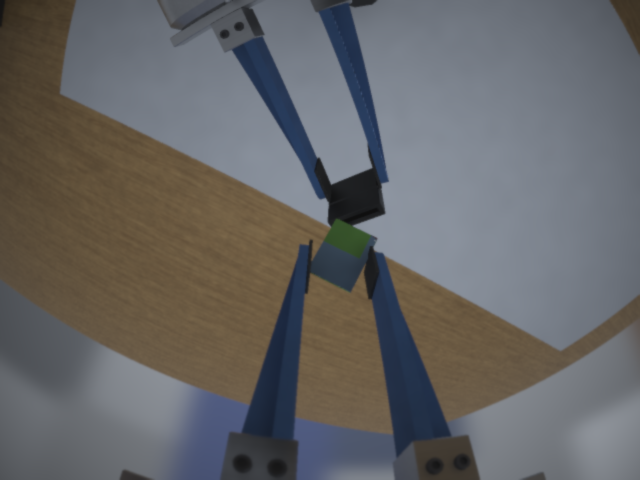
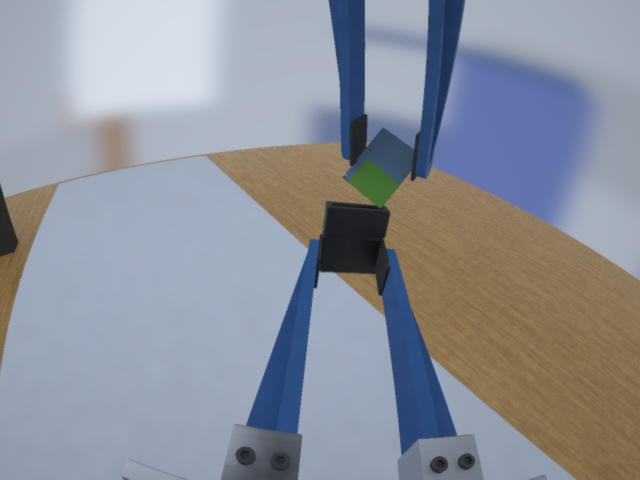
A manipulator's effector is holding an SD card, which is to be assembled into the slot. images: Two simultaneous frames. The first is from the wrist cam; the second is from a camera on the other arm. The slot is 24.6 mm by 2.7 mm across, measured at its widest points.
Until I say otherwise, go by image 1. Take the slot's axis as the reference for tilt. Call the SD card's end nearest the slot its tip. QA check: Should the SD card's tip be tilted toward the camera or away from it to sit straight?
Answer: The tip should be tilted 18.5° away from the camera.
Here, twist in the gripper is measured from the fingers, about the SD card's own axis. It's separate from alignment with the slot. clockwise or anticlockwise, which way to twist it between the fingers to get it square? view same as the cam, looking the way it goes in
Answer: clockwise
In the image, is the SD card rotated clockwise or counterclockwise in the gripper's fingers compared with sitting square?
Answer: counterclockwise
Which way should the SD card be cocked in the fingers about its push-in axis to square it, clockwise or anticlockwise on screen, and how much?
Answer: clockwise, 5.4°
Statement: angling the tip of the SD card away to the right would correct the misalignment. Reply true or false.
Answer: false
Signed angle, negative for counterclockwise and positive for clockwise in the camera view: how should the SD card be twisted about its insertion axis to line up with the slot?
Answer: -35.1°
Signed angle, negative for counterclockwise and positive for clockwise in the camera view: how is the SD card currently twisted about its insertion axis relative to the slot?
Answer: 35.1°
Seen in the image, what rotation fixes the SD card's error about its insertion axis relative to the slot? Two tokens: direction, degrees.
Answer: anticlockwise 35.1
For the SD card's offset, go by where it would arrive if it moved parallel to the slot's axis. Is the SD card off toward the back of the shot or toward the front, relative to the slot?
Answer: Toward the back
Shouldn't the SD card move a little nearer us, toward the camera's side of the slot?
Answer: Yes
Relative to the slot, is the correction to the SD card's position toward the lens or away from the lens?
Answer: Toward the lens
